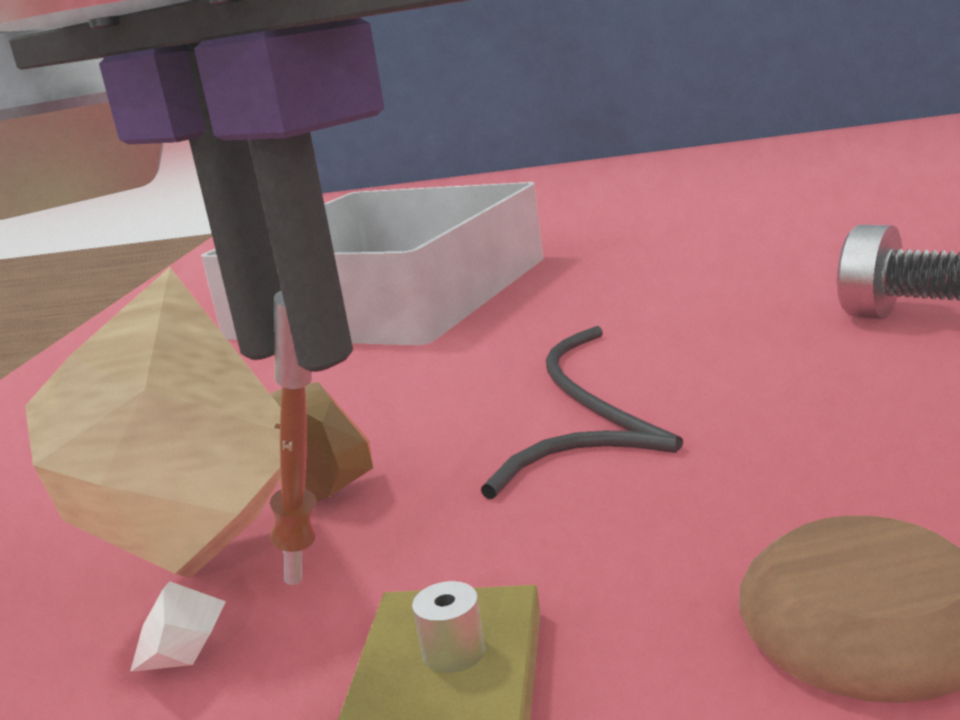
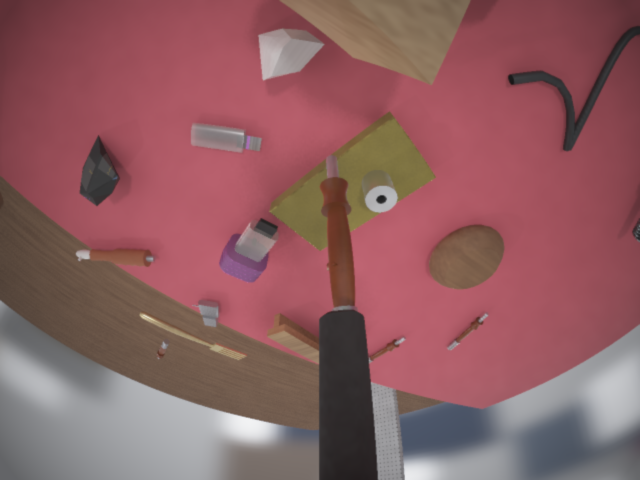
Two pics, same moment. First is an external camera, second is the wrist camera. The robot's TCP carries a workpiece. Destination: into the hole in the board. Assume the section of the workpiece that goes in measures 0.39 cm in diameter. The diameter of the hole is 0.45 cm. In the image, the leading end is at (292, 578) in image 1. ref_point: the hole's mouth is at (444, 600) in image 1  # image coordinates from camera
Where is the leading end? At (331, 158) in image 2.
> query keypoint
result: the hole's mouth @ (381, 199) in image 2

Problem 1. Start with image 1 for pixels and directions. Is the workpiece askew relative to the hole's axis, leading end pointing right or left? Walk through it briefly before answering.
Leading end at (292, 578)
50 mm back along its center line: (293, 392)
If it were straight, that would be at (241, 368)
The difference has a component of 48.8 px right
At about 5.2 px/mm, that's 48.8 / 5.2 = 9.4 mm
Its rear end leans asin(9.4 / 50) = 11° that way, so its leading end points left
Final answer: left

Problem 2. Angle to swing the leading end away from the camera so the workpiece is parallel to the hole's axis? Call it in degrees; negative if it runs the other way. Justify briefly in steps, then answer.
If it were straight, the workpiece would be seen about 59° from end-on
It's seen about 44° from end-on
Its rear end leans 59 - 44 = 15° closer to the camera, so its leading end points farther from the camera
Final answer: -15

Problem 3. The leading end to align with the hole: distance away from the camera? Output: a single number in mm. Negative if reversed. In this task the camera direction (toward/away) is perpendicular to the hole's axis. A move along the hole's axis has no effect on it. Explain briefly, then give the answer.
Image 1: leading end at (292, 578), hole at (444, 600)
Image 2: leading end at (331, 158), hole at (381, 199)
Let g be the gap along the axis, d the offset away from image 1's camera, and s the offset to the right in image 1
s ≈ -31.1 mm
In image 1 it looks 10.9 mm out along the axis: 0.83 g + 0.55 d + 0.05 s = 10.9
In image 2 it looks -19.0 mm out along the axis: 0.6 g - 0.52 d + 0.61 s = -19.0
Solving: g = 8.5 mm, d = 9.8 mm
Final answer: -9.8

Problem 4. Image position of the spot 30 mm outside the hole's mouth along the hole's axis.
(422, 478)

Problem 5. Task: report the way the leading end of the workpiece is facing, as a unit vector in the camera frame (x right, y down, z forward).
[-0.11, 0.84, 0.54]

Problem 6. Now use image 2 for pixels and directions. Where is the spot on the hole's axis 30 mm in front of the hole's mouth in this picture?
(395, 248)

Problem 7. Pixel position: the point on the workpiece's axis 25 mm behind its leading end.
(337, 217)

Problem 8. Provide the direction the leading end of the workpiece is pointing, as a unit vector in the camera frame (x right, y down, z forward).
[-0.04, -0.88, 0.47]

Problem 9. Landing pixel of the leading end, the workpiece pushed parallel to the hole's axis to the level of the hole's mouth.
(330, 149)

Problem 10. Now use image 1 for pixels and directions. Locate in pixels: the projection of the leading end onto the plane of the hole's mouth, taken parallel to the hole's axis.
(300, 610)
